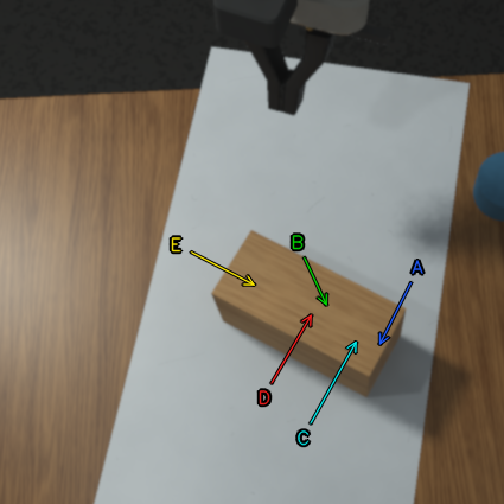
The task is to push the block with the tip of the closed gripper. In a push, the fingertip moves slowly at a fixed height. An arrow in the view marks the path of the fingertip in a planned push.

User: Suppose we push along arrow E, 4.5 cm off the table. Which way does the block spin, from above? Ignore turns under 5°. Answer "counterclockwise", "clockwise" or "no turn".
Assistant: no turn
